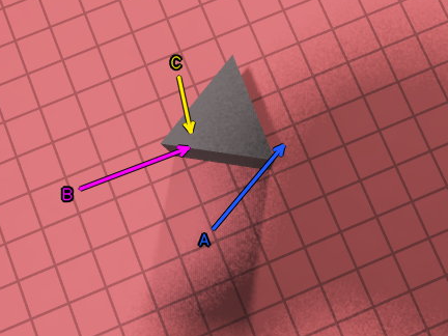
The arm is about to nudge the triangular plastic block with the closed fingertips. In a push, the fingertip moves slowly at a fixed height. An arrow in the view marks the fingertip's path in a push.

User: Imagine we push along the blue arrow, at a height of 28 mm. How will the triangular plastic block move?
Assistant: It slides, and turns counterclockwise by about 35° (seen from above).
